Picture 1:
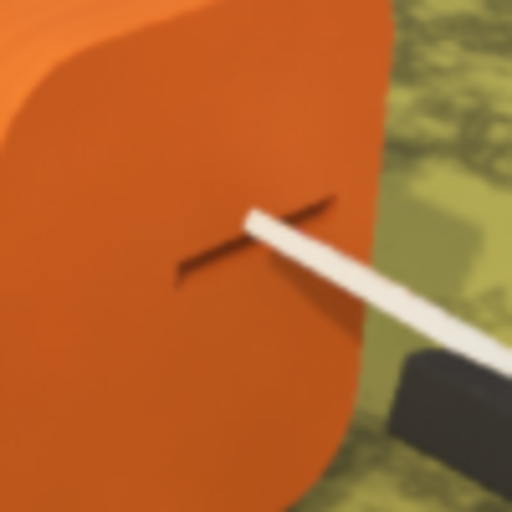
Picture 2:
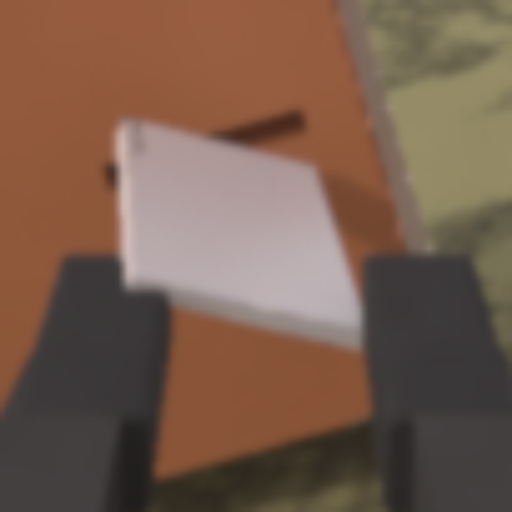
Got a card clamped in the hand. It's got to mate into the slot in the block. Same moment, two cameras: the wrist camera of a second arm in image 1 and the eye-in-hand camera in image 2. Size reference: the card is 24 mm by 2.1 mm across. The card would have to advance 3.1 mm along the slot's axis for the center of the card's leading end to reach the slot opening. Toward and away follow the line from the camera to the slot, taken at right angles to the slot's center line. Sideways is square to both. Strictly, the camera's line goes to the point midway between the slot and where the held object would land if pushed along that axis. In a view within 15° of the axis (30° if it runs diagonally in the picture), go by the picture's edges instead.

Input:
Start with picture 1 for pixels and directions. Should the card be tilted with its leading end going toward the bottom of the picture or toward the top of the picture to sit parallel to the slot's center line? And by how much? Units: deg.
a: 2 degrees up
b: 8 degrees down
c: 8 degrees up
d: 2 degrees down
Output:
d

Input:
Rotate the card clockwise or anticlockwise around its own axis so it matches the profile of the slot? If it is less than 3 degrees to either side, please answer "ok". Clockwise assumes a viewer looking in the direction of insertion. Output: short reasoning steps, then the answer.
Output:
Across its leading end, its midline runs from (287, 249) to (297, 231)
Matched to the slot, that would run from (290, 248) to (294, 231)
So it's rolled about 34° clockwise
So: anticlockwise

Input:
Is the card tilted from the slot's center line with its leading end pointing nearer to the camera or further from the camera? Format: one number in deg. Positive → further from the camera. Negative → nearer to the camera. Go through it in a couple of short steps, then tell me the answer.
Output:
If it were straight, the card would be seen about 56° from end-on
It's seen about 65° from end-on
Its tail end leans 65 - 56 = 9° further from the camera, so its leading end points nearer to the camera
So: -9

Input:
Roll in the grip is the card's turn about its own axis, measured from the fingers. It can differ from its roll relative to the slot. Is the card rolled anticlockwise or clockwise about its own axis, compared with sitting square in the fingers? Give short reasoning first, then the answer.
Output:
Across its leading end, its midline runs from (287, 249) to (297, 231)
Square in the fingers, that would run from (289, 249) to (296, 231)
So it's rolled about 19° clockwise
So: clockwise

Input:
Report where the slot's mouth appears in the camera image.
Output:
(259, 241)

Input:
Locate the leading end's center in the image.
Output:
(292, 240)

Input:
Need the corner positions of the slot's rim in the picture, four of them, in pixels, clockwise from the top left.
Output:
(176, 263), (338, 192), (336, 220), (174, 292)

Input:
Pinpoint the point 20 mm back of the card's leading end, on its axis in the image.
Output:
(451, 331)

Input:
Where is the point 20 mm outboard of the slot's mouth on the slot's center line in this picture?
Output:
(406, 318)

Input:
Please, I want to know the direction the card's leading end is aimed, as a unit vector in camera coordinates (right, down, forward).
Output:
[-0.74, -0.36, 0.57]

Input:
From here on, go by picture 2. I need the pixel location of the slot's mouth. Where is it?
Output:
(205, 149)

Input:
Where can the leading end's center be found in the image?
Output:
(216, 149)

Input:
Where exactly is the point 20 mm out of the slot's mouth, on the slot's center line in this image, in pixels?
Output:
(197, 226)

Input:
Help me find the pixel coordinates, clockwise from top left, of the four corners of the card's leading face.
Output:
(123, 116), (313, 165), (307, 182), (117, 132)

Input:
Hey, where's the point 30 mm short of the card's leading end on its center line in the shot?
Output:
(246, 301)

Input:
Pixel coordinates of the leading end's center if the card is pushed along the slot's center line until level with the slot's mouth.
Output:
(217, 139)

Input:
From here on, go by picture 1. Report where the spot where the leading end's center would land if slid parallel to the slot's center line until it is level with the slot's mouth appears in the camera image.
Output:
(270, 229)

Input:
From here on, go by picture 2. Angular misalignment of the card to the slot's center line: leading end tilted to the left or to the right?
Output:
left

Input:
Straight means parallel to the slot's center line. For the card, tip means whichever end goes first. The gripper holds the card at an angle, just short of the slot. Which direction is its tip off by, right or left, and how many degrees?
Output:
Left, 8 degrees
